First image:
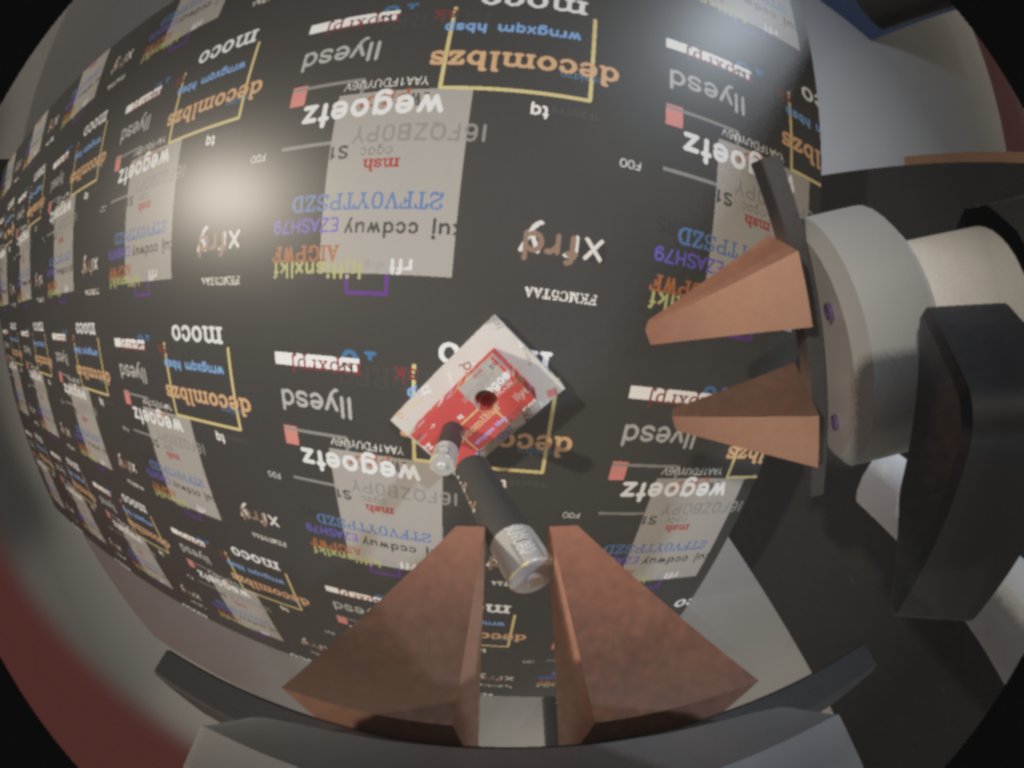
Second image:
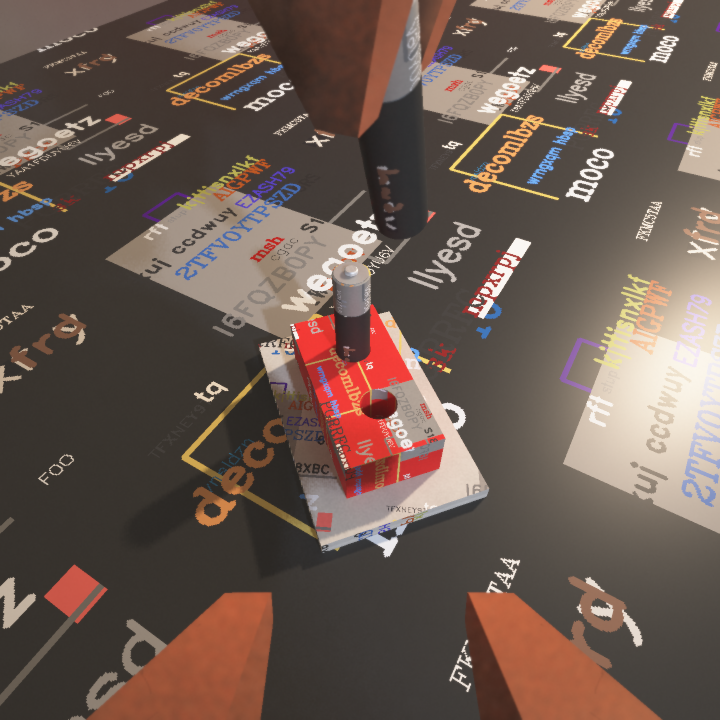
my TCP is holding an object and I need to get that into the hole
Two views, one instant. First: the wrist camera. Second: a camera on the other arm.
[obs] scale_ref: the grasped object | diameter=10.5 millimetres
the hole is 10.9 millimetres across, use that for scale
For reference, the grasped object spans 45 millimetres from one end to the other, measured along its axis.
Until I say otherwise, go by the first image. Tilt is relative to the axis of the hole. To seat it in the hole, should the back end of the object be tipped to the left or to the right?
left
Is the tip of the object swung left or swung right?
It's swung left.
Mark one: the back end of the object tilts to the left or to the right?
right
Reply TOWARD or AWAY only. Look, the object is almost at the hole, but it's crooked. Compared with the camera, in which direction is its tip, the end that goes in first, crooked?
AWAY
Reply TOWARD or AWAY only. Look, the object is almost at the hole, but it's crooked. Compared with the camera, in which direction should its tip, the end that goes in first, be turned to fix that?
TOWARD
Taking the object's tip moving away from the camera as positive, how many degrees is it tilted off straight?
5°
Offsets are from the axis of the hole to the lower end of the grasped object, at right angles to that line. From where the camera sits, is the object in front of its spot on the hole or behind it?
in front
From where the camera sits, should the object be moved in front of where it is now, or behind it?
behind
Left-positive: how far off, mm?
0.8 mm
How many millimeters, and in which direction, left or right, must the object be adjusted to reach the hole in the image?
0.8 mm, right
